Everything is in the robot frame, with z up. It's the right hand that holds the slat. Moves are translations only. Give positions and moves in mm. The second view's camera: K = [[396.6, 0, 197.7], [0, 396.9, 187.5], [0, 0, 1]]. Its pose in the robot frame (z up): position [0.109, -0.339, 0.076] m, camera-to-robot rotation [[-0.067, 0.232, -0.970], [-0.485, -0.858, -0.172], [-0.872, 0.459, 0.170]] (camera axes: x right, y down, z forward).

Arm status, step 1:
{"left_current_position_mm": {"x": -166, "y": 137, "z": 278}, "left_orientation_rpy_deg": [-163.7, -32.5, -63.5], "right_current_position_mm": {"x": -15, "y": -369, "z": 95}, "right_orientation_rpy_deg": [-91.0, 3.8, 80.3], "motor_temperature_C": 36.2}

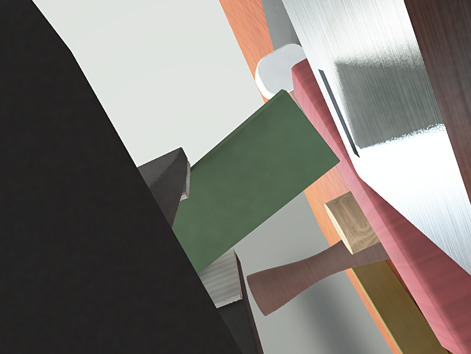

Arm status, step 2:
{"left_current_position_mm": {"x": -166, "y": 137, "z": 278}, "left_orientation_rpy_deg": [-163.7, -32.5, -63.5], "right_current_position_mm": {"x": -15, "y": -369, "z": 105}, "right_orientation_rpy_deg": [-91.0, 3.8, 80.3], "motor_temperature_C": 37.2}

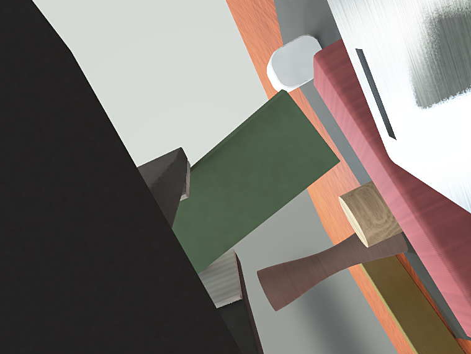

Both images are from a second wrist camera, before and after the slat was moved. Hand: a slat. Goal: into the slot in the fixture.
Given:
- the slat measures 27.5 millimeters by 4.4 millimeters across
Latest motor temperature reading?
37.2 C
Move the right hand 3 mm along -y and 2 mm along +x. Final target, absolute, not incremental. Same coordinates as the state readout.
{"x": -13, "y": -372, "z": 105}
